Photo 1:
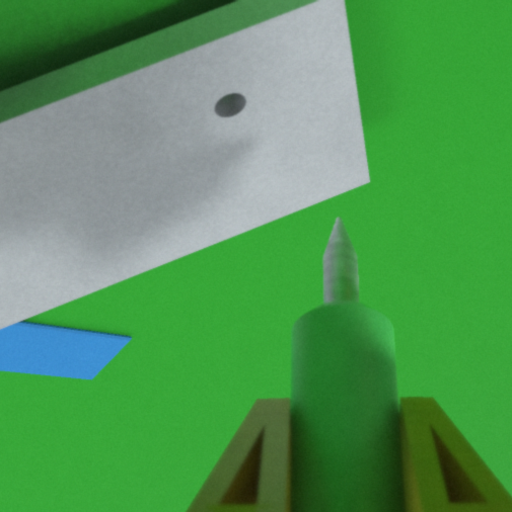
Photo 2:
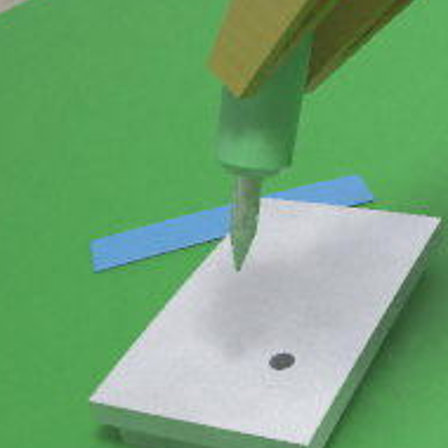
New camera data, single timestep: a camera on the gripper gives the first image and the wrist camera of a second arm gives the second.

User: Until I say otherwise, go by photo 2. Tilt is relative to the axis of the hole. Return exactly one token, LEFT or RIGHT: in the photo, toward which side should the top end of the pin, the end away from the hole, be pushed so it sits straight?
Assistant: LEFT
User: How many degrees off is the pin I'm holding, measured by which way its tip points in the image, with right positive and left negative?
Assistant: -17°
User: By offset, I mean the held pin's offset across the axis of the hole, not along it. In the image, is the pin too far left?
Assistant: Yes
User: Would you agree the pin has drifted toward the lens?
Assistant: Yes
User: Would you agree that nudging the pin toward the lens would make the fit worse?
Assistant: Yes
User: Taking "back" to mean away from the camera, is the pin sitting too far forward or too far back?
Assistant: too far forward
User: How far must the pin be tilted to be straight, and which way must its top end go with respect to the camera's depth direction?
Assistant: 13 degrees, top end toward the camera
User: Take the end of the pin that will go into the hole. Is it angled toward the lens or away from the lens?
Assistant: Toward the lens
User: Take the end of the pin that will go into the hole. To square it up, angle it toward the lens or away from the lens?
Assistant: Away from the lens
